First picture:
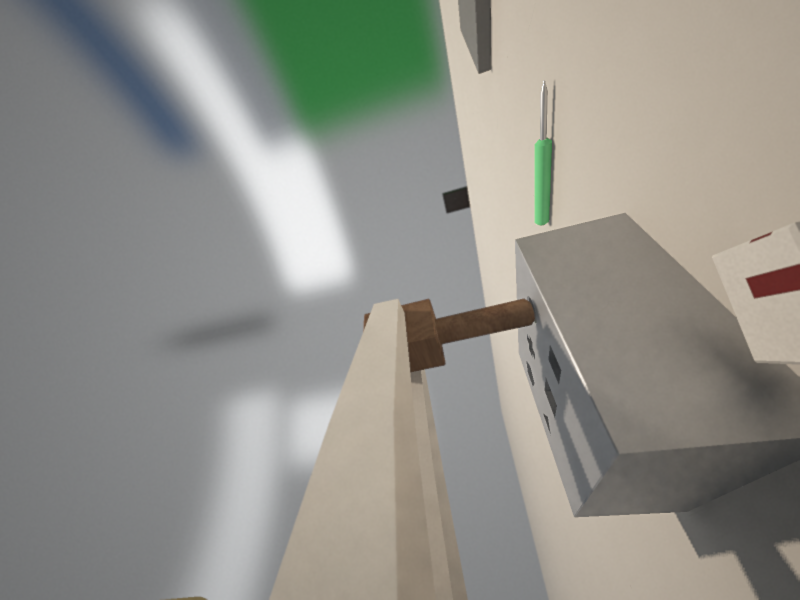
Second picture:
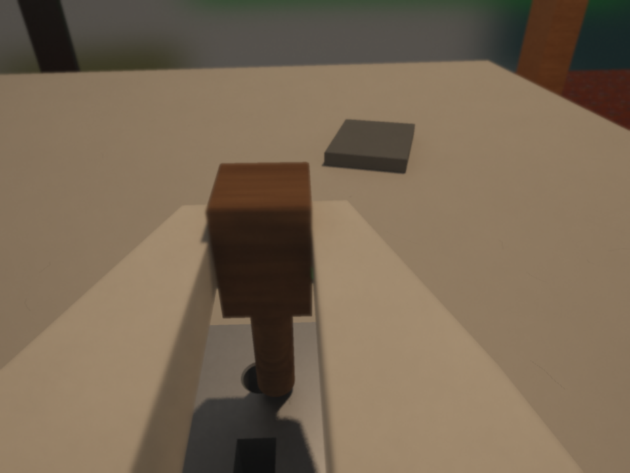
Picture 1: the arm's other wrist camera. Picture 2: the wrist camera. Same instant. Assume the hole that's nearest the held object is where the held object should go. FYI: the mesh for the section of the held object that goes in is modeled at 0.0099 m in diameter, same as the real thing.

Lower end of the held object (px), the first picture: (530, 311)
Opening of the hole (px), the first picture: (531, 310)
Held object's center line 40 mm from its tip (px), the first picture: (422, 335)
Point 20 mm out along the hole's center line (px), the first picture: (477, 320)
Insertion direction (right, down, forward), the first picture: [0.96, -0.21, -0.21]
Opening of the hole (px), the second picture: (261, 376)
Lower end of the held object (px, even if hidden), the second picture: (276, 383)
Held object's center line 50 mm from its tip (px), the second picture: (265, 229)
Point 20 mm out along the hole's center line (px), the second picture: (255, 323)
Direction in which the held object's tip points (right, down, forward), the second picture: [0.00, 0.81, 0.58]
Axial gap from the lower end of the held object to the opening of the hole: 1 mm
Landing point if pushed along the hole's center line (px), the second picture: (276, 386)
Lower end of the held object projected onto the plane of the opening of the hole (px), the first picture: (534, 310)
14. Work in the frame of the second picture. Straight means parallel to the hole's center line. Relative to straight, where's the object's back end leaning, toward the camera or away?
It's leaning toward the camera.
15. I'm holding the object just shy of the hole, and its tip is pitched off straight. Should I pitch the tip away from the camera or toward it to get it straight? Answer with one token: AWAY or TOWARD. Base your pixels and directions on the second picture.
TOWARD
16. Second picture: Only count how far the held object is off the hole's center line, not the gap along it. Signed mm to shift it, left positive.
4 mm
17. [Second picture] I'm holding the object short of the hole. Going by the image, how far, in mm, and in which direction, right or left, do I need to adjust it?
4 mm, left
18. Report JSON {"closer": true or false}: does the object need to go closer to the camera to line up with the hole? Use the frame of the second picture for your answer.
{"closer": false}
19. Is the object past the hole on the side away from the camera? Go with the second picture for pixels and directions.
No
